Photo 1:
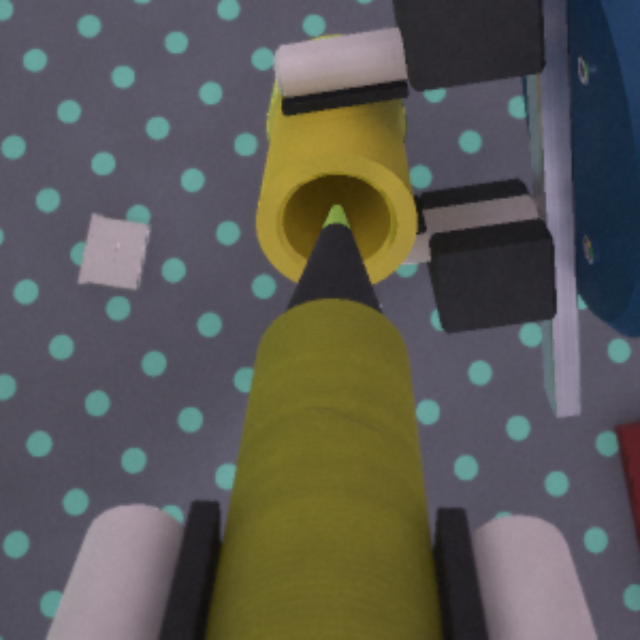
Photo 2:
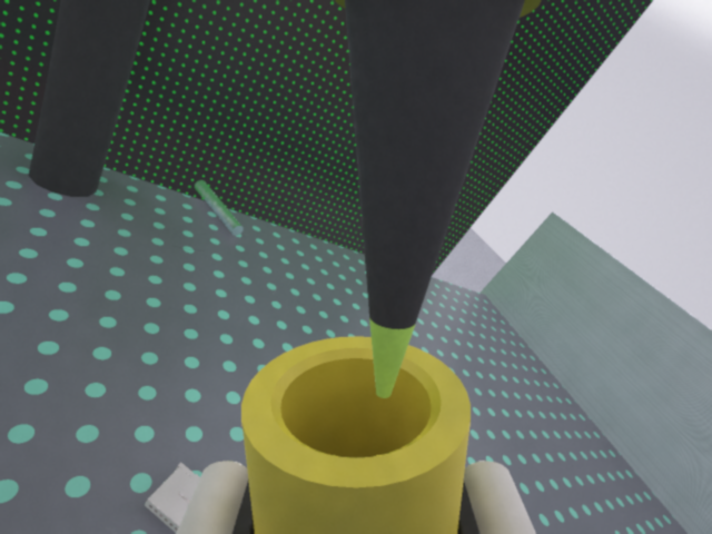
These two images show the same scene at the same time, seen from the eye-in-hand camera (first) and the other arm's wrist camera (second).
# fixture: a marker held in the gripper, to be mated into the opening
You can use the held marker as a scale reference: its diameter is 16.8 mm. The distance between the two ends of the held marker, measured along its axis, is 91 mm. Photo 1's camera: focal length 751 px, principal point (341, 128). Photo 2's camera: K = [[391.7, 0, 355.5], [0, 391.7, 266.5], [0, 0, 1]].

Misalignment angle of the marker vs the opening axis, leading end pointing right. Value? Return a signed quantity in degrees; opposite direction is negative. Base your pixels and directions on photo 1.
1
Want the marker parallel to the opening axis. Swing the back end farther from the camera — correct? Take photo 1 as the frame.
yes
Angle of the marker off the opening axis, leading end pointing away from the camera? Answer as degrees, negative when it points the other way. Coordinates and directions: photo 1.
4
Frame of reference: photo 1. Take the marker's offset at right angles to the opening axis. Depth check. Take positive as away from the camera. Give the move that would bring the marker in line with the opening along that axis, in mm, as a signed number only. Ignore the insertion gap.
+3.2
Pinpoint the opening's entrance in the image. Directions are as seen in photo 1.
(336, 225)
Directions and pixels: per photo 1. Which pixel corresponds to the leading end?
(337, 209)
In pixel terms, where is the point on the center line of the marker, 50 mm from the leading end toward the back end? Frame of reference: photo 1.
(330, 440)
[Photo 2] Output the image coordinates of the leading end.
(383, 393)
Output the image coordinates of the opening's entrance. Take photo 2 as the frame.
(355, 391)
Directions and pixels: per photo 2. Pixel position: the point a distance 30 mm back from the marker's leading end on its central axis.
(417, 114)
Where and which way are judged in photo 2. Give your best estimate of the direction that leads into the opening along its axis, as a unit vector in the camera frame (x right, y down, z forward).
[0.00, 0.94, 0.33]
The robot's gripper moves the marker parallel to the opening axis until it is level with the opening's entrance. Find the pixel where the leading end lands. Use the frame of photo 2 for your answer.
(383, 395)
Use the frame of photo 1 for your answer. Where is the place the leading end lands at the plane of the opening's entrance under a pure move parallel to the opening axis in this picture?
(337, 208)
